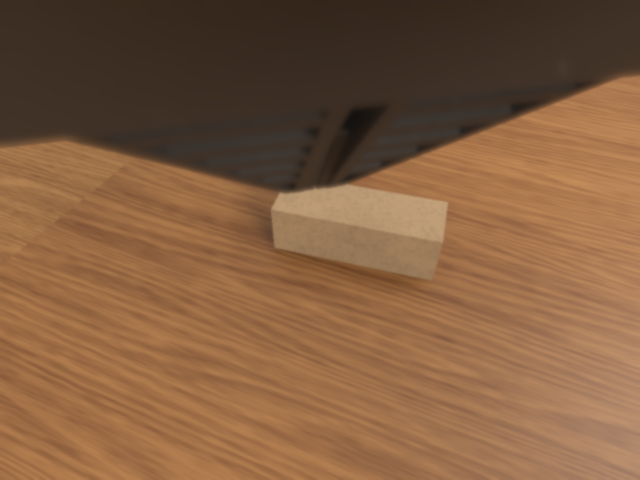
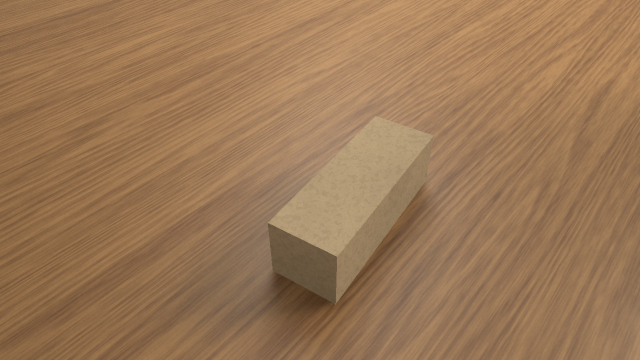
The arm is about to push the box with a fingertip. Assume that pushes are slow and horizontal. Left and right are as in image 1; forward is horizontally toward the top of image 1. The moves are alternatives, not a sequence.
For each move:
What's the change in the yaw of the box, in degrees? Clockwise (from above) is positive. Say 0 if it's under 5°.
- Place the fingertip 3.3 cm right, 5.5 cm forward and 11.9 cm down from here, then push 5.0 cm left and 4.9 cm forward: 17
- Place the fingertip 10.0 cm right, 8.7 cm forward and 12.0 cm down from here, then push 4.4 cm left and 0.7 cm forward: 0
